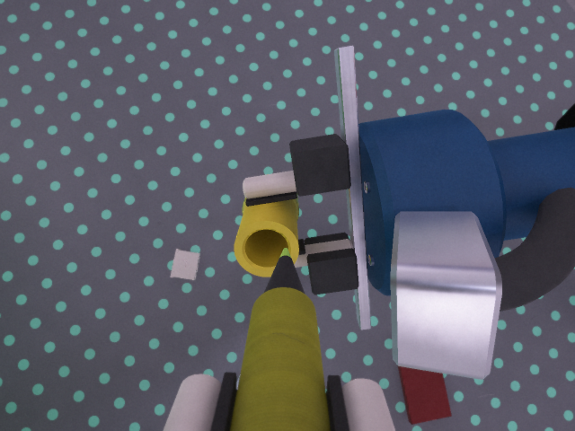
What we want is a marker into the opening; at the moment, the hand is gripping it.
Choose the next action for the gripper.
Swing the marker's rear end 4° away from the camera, pivoting on its leading end. Shift the marker 0.0074 m left and 0.0042 m away from the camera. Then slide it straight in.

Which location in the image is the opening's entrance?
(266, 250)

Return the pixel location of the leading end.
(285, 249)

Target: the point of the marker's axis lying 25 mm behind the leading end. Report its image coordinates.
(284, 286)

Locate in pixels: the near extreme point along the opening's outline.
(267, 230)

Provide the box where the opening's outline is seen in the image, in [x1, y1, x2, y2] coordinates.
[244, 230, 288, 268]

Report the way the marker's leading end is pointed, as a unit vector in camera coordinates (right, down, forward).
[0.01, -0.34, 0.94]

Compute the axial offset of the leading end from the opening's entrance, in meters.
0.0060

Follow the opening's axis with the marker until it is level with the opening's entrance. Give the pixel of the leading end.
(285, 241)
